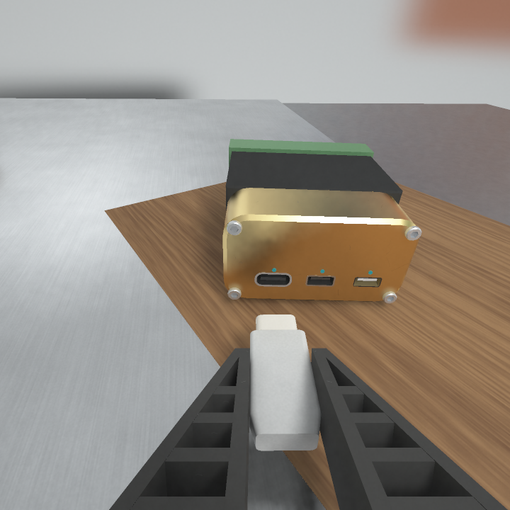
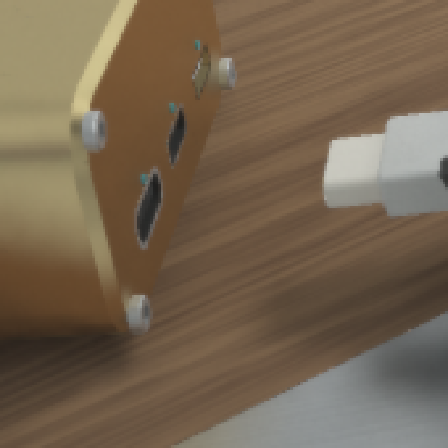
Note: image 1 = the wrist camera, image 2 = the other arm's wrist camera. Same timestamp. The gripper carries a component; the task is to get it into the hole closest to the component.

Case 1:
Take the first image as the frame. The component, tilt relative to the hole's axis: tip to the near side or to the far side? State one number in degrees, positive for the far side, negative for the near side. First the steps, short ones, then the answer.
If it were straight, the component would be seen about 46° from end-on
It's seen about 42° from end-on
Its back end leans 46 - 42 = 4° to the near side, so its tip points to the far side
So: +4

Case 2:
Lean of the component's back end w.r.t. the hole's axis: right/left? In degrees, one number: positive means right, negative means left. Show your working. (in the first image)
Tip at (275, 320)
30 mm back along its center line: (281, 384)
If it were straight, that would be at (280, 388)
The difference has a component of 1.1 px right
At about 3.13 px/mm, that's 1.1 / 3.13 = 0.4 mm
Its back end leans asin(0.4 / 30) = 1° that way, so its tip points left
So: +1

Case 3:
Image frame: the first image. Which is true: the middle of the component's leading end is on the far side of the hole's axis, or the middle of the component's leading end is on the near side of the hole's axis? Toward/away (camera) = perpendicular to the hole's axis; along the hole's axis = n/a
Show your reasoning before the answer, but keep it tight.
The first image: tip at (275, 320), hole at (273, 279)
The second image: tip at (330, 173), hole at (149, 207)
Let g be the gap along the axis, d the offset away from the first image's camera, and s the offset to the right in the first image
s ≈ -0.4 mm
In the first image it looks 16.0 mm out along the axis: 0.63 g + 0.77 d = 16.0
In the second image it looks 30.2 mm out along the axis: 0.96 g + 0.19 d + 0.2 s = 30.2
Solving: g = 32.7 mm, d = -6.0 mm
So: Near side
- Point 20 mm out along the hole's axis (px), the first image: (275, 308)
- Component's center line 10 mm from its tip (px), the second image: (386, 167)
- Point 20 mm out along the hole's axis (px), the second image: (263, 201)
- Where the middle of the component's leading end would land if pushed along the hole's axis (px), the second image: (141, 183)
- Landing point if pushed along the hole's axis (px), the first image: (271, 269)
